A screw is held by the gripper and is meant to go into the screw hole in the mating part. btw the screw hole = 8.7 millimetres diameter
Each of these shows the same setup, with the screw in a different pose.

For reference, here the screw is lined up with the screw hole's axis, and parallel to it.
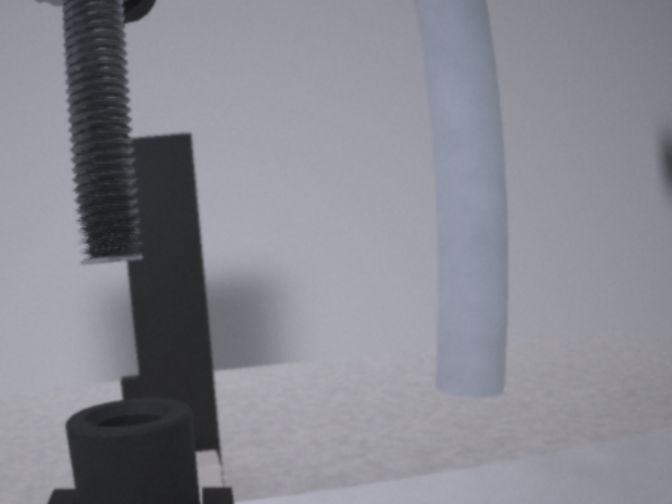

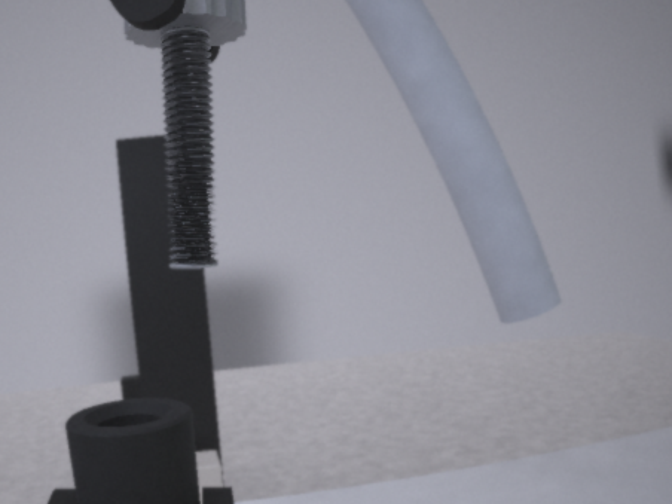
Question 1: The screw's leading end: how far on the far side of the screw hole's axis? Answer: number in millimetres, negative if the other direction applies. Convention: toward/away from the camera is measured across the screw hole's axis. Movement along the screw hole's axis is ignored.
21
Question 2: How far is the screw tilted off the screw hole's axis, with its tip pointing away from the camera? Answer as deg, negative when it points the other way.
3

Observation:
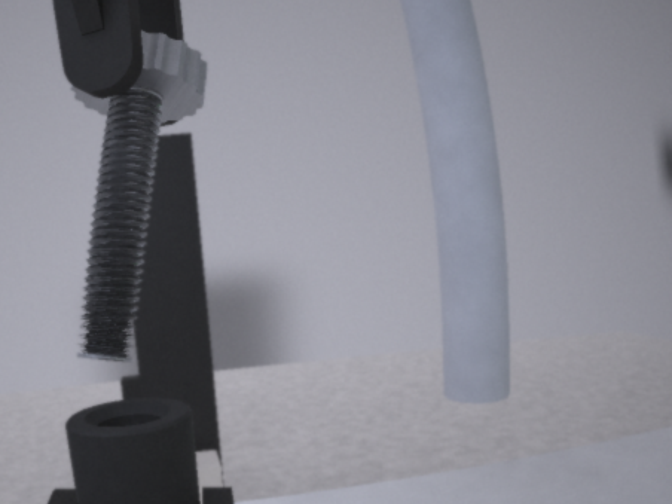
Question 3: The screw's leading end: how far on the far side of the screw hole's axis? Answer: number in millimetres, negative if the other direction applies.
5
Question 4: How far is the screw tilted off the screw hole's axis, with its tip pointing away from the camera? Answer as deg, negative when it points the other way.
-10
